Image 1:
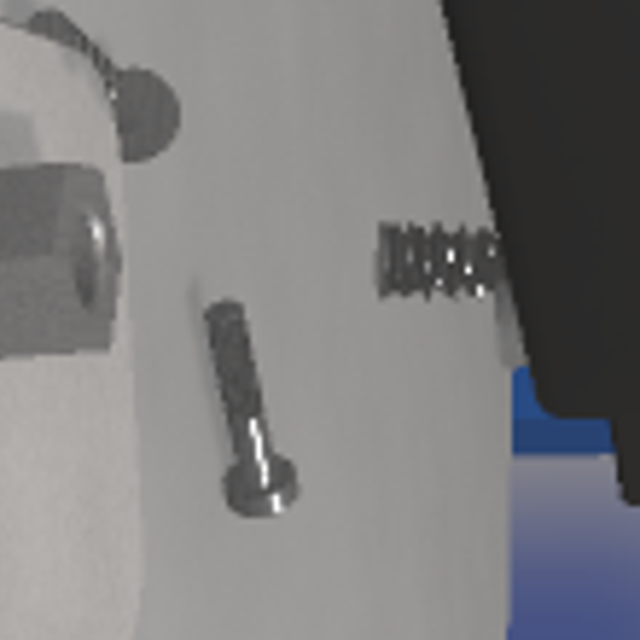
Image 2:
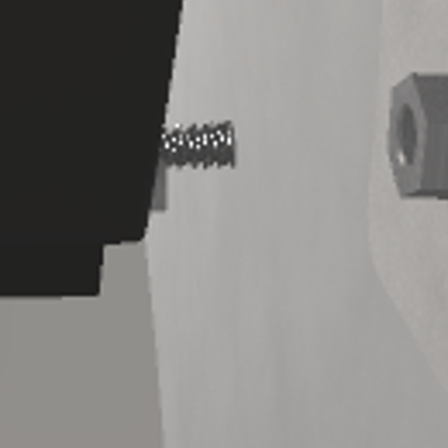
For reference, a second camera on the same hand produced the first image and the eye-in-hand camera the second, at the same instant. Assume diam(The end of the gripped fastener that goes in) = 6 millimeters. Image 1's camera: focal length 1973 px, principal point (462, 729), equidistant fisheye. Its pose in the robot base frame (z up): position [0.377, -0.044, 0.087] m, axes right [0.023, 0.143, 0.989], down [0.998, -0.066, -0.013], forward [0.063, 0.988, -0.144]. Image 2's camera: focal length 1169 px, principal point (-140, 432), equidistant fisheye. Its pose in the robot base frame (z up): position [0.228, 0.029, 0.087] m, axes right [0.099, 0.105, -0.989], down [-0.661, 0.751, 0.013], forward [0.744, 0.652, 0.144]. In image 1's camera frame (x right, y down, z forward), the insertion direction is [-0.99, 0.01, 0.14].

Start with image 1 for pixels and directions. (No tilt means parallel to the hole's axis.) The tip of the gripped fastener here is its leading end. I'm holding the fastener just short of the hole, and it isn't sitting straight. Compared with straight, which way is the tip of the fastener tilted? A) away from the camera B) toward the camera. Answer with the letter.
B
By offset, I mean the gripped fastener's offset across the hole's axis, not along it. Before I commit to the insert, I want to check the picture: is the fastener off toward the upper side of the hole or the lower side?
It's off toward the lower side in the picture.
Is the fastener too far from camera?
Yes
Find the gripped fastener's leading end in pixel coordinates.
(379, 259)
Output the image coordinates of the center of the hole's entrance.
(89, 258)
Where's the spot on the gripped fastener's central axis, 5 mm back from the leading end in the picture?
(449, 261)
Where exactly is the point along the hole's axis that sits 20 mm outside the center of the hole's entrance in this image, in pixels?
(356, 239)
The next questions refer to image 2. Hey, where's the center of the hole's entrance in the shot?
(405, 136)
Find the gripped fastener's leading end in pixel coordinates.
(233, 144)
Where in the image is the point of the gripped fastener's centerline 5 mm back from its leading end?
(192, 147)
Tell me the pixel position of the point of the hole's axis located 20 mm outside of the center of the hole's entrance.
(246, 133)
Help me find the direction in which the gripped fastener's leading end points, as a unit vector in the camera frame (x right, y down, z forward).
[0.96, -0.06, -0.26]
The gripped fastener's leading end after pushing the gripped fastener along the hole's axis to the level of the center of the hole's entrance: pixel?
(401, 146)
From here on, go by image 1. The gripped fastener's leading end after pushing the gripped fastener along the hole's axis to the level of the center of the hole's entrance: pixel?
(97, 278)
